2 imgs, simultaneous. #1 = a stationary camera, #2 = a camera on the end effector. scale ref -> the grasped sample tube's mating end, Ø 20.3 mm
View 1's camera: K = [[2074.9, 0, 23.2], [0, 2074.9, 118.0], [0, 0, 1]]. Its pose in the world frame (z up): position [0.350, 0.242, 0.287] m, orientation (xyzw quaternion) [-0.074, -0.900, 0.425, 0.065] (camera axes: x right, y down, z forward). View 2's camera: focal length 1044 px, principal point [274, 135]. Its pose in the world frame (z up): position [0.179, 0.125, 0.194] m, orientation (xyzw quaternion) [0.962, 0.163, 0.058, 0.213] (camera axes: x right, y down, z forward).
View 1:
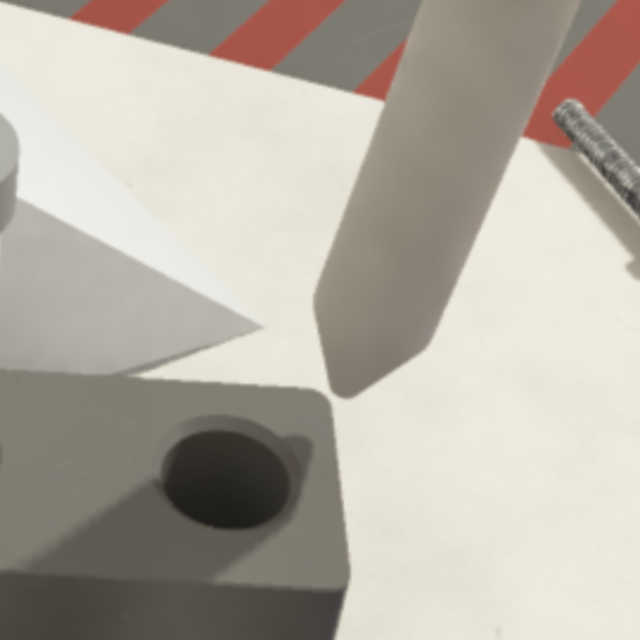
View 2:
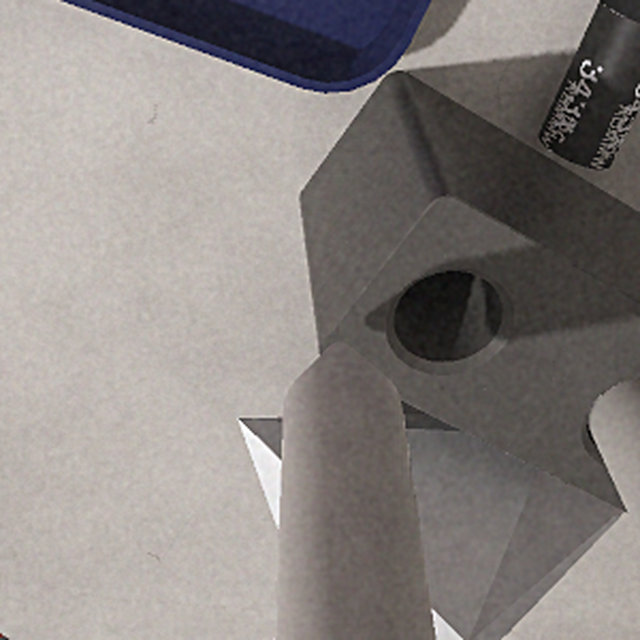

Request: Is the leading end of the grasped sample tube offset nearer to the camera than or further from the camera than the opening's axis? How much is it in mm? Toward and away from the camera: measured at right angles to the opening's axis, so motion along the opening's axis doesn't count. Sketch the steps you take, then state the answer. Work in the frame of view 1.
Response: View 1: tip at [343, 387], opening at [226, 471]
View 2: tip at [339, 353], opening at [450, 323]
Let g be the gap along the axis, d the offset away from view 1's camera, and s the offset to the right in view 1
s ≈ 16.3 mm
In view 1 it looks 17.3 mm out along the axis: 0.67 g + 0.74 d - 0.03 s = 17.3
In view 2 it looks -21.3 mm across the axis (right is positive): -0.89 d - 0.45 s = -21.3
Solving: g = 9.2 mm, d = 15.7 mm
Final answer: 15.7 mm further
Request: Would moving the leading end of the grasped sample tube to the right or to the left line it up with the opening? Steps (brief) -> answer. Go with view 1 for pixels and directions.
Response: Tip at [343, 387], opening at [226, 471]
Gap along the axis ≈ 9.2 mm
Pushed straight in, it lands at [335, 425]
Its miss has a component of 98.1 px to the right
Scale that way ≈ 6.02 px/mm
Offset = 98.1 / 6.02 = 16.3 mm
Final answer: left
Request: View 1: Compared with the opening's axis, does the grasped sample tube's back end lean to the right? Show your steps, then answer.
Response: Tip at [343, 387]
50 mm back along its center line: [430, 172]
If it were straight, that would be at [393, 160]
The difference has a component of 39.0 px to the right
At about 6.69 px/mm, that's 39.0 / 6.69 = 5.8 mm
Its back end leans asin(5.8 / 50) = 7° that way, so its tip points to the left
Final answer: yes
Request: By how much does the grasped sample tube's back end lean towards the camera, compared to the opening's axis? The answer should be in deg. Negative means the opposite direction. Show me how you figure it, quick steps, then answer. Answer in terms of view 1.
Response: Tip at [343, 387]
50 mm back along its center line: [430, 172]
If it were straight, that would be at [393, 160]
The difference has a component of 3.4 px nearer to the camera
At about 4.13 px/mm, that's 3.4 / 4.13 = 0.8 mm
Its back end leans asin(0.8 / 50) = 1° that way, so its tip points further from the camera
Final answer: 1
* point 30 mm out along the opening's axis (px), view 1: [248, 343]
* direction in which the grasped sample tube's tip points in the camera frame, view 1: [-0.16, 0.74, 0.66]
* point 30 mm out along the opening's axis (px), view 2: [484, 427]
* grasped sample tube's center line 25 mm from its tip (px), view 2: [344, 436]
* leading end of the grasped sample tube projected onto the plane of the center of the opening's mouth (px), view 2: [335, 324]
